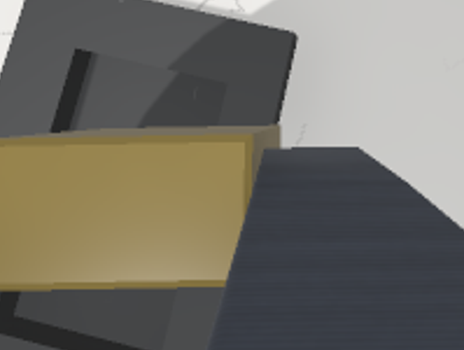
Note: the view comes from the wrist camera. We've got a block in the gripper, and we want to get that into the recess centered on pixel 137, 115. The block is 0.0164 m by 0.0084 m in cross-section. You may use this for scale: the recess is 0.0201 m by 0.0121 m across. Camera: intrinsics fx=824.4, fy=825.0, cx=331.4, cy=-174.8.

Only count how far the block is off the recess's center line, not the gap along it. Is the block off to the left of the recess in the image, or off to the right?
It's off to the right.
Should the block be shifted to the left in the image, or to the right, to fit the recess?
It should be shifted to the left.
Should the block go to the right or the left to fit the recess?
It should go to the left.
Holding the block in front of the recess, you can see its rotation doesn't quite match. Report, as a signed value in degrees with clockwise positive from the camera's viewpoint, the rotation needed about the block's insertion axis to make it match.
+13 degrees
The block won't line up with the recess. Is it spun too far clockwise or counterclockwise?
It's spun 13° too far counterclockwise.
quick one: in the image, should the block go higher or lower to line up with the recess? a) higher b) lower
a
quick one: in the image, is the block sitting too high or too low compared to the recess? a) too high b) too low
b
